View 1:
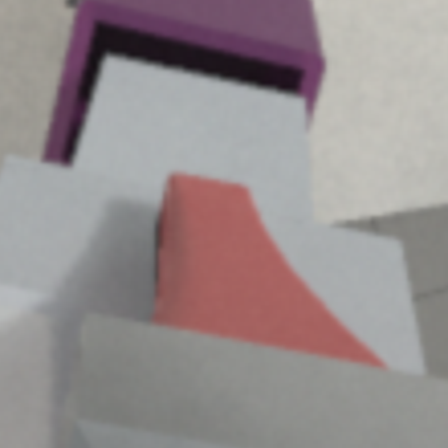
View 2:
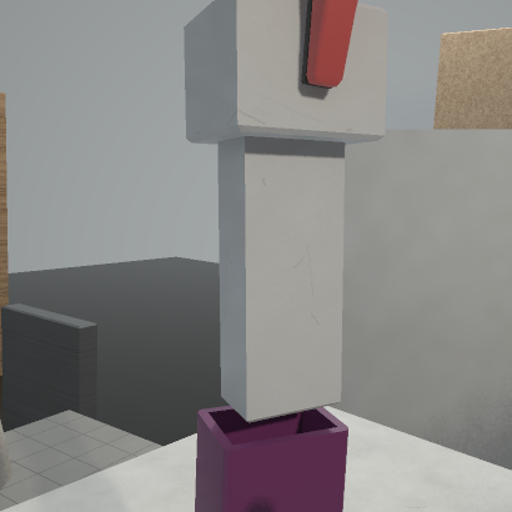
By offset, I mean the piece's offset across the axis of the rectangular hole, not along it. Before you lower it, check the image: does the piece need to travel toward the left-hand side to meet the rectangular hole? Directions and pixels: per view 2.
Yes
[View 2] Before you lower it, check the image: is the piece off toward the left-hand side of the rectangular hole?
No
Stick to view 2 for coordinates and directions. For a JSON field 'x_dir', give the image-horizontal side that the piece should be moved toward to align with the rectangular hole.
left
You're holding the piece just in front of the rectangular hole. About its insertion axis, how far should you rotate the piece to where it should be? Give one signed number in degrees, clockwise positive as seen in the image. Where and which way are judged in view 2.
+2°
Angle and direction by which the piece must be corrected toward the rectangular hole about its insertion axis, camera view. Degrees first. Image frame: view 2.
2° clockwise
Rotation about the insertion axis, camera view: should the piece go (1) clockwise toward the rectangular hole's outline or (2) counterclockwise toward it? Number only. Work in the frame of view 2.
1
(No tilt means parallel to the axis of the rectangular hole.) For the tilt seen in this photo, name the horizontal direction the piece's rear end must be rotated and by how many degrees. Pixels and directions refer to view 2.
Right, 3°
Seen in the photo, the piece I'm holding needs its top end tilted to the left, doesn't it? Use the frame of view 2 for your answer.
No
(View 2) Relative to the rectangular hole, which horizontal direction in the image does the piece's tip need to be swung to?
Left
